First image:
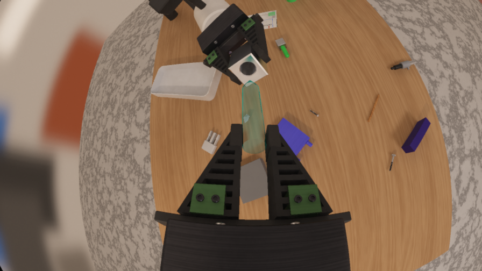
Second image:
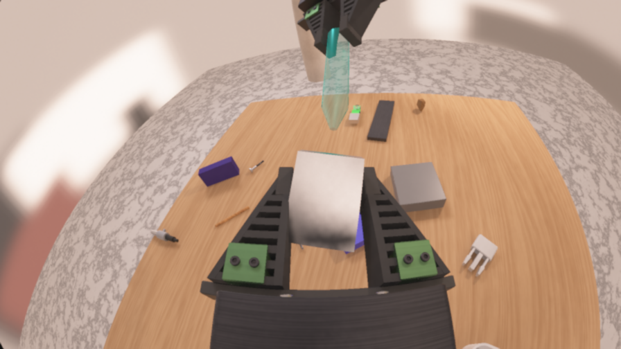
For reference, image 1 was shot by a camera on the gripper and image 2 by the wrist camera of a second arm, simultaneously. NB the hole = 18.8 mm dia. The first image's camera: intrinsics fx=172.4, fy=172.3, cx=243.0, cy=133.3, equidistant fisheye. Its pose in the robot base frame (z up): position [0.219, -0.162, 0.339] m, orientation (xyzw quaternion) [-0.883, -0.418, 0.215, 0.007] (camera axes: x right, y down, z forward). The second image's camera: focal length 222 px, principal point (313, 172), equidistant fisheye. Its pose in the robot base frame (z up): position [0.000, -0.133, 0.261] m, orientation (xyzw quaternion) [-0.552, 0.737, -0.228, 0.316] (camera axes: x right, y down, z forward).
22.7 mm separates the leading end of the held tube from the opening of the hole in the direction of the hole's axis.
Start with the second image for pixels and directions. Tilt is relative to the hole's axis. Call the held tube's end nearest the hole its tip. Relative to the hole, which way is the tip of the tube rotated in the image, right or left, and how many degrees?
Right, 3.3 degrees
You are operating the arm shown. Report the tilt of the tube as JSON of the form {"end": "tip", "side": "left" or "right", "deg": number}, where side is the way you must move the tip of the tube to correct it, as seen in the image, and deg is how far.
{"end": "tip", "side": "left", "deg": 3.3}
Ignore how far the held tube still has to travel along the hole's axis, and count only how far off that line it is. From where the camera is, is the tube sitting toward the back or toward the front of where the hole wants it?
back
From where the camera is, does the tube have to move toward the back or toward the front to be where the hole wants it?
front
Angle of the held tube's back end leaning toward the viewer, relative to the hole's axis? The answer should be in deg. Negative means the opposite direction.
1.4
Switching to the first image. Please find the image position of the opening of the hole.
(247, 69)
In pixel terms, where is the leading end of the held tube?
(250, 81)
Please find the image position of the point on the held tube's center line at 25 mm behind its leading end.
(251, 94)
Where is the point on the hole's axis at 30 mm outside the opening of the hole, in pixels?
(248, 83)
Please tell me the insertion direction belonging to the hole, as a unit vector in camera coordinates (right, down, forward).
[0.02, -0.78, 0.63]
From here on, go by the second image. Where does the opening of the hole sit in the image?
(328, 161)
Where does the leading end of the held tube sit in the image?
(333, 129)
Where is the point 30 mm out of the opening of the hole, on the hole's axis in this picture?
(334, 115)
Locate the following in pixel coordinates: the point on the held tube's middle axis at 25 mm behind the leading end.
(335, 96)
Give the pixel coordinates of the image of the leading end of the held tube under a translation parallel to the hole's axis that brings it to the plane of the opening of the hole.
(328, 163)
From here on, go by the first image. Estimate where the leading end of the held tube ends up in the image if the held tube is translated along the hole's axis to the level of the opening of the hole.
(249, 71)
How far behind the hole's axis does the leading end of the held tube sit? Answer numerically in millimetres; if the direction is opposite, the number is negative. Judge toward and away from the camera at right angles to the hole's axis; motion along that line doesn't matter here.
3.3
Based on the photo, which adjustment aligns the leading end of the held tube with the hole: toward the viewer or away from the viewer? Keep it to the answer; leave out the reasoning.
toward
